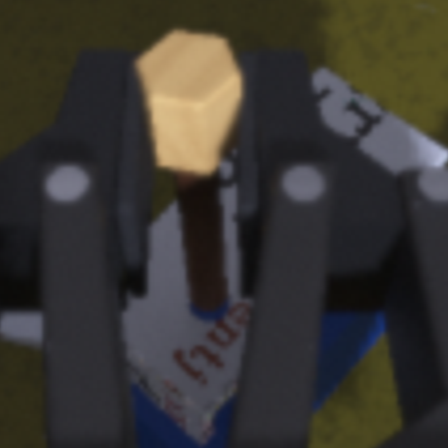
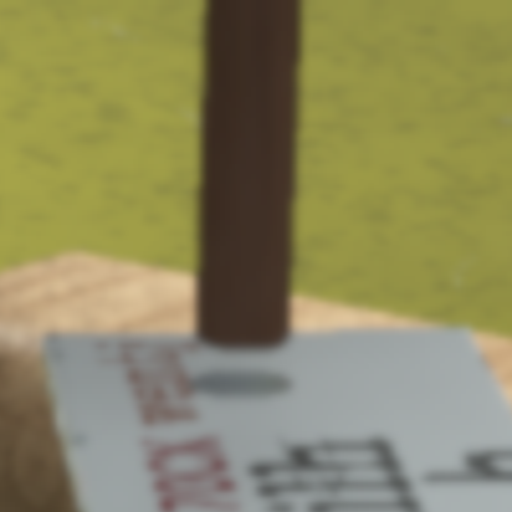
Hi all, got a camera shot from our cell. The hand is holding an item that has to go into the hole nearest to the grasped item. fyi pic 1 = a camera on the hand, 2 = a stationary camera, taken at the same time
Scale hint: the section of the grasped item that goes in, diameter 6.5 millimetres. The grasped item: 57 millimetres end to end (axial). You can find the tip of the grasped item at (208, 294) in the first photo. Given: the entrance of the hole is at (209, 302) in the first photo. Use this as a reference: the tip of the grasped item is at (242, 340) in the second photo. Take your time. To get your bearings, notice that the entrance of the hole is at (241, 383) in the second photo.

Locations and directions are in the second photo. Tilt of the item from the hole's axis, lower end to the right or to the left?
left
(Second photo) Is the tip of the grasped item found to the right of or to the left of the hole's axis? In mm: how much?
0.1 mm right
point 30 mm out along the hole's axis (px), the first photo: (205, 205)
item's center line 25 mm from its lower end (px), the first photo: (200, 210)
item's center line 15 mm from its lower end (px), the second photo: (249, 117)
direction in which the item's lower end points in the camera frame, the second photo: [-0.05, 0.91, 0.41]
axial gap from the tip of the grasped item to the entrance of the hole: 2.9 mm
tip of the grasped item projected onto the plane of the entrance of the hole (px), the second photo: (241, 383)
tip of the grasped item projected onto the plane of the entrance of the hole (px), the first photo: (208, 302)
